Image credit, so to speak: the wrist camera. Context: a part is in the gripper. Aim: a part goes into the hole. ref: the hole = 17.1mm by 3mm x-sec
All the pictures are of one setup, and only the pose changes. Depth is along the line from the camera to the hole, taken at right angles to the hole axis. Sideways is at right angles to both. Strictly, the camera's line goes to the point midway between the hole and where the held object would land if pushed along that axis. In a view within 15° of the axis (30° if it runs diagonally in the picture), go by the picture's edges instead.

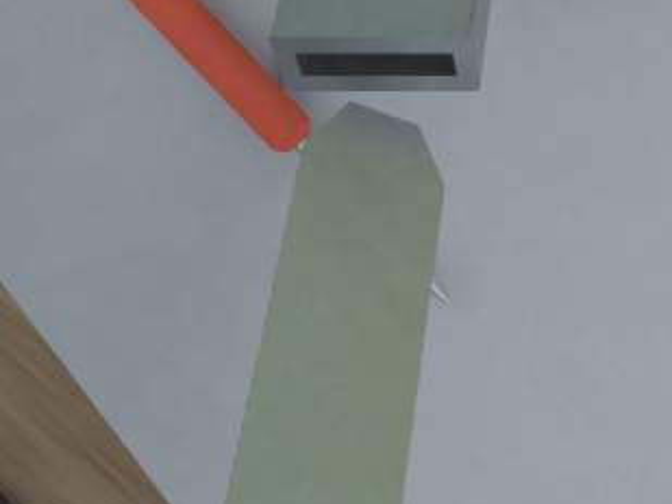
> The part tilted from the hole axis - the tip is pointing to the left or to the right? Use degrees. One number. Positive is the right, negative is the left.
0
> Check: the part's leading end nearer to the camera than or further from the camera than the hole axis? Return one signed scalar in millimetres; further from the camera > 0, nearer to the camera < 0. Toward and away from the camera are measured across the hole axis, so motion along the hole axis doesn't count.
5
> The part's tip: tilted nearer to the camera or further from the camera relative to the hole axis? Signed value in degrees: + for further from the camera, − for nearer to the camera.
0
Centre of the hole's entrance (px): (376, 64)

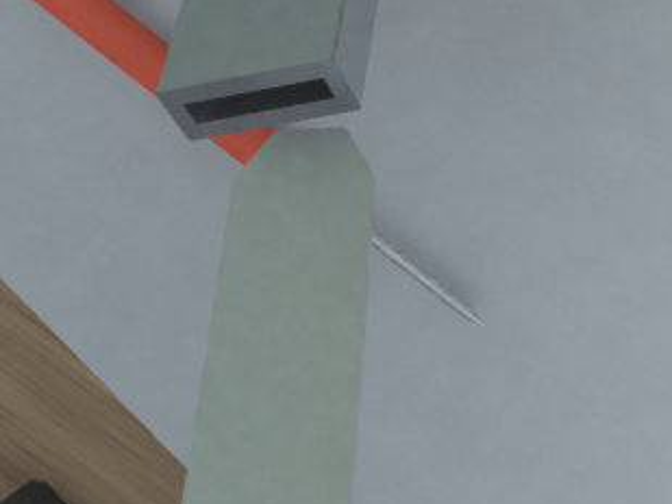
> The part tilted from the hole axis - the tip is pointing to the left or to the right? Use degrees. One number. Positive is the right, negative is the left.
-3
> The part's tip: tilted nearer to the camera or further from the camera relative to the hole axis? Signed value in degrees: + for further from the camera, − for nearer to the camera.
2
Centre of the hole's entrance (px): (259, 101)

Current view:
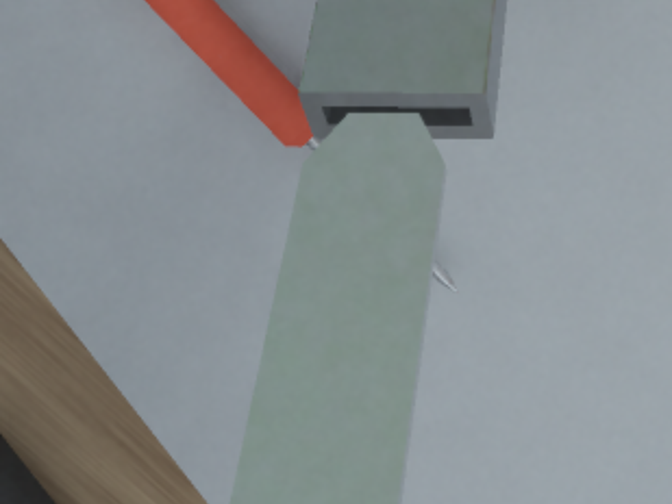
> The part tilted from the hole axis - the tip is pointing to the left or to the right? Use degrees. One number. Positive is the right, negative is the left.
1
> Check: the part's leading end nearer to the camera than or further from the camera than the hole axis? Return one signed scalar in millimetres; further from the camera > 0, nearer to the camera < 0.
-5
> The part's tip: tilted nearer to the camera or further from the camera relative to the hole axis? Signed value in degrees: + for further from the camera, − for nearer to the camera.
3
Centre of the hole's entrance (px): (397, 116)

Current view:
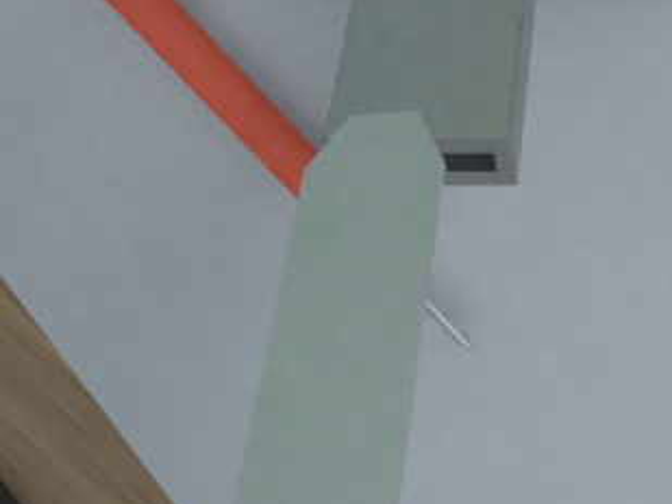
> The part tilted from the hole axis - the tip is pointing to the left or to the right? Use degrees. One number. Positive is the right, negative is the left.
0
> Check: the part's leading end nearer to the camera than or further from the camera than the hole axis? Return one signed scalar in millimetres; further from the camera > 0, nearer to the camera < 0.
-6
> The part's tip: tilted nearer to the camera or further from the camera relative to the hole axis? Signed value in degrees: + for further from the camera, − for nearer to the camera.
0
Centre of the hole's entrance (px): (422, 162)

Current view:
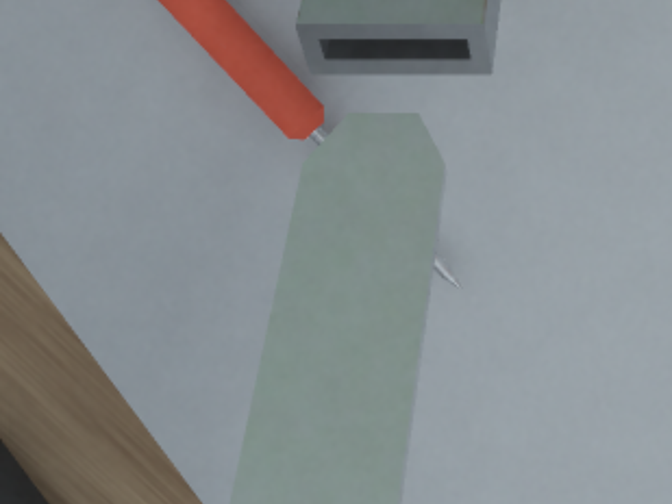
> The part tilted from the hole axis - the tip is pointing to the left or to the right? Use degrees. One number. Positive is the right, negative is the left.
0
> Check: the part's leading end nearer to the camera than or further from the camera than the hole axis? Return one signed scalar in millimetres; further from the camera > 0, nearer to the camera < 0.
0
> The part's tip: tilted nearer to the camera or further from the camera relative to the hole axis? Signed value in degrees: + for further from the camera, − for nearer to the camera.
0
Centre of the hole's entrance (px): (395, 49)

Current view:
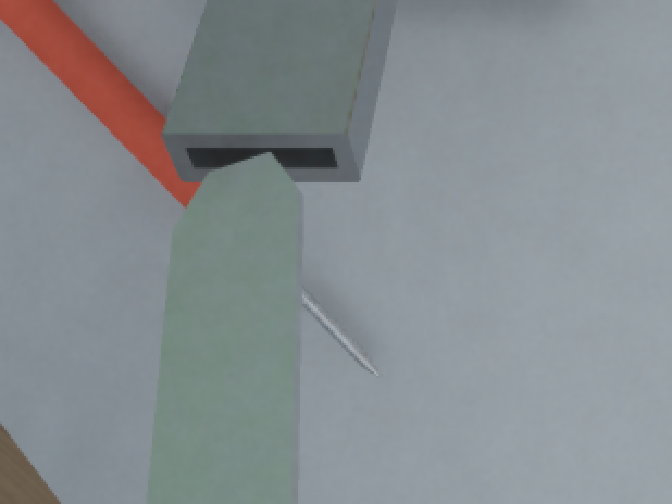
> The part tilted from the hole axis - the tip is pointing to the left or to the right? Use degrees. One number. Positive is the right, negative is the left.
-8
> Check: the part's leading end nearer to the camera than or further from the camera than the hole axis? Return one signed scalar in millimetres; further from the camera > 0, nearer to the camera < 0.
-1
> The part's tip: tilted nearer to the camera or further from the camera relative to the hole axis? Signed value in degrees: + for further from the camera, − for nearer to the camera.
4
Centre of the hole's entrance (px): (262, 158)

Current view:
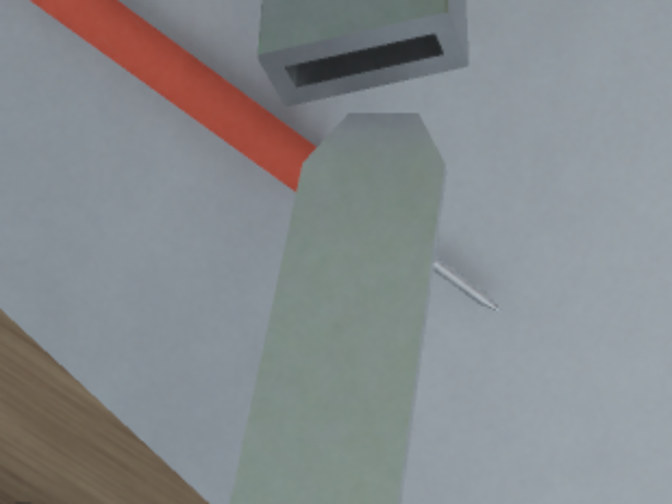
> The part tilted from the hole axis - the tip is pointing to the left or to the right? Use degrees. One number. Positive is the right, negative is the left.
7
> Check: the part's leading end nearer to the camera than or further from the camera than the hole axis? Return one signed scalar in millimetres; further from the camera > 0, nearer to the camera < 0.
5
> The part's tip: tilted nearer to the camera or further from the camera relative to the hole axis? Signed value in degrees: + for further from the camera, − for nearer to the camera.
-2
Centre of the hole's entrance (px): (364, 60)

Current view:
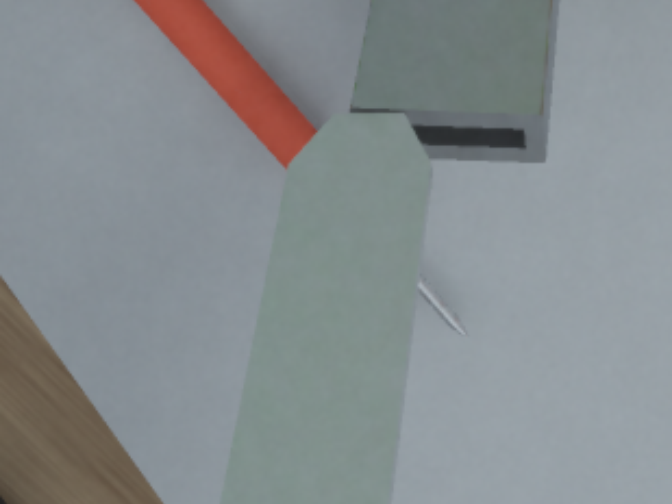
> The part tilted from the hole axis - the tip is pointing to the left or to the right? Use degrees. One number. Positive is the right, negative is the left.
-1
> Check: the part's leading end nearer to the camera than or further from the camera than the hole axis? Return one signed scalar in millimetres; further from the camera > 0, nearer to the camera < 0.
-1
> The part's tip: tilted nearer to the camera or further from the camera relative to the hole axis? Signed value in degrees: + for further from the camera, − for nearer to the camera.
0
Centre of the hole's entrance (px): (449, 136)
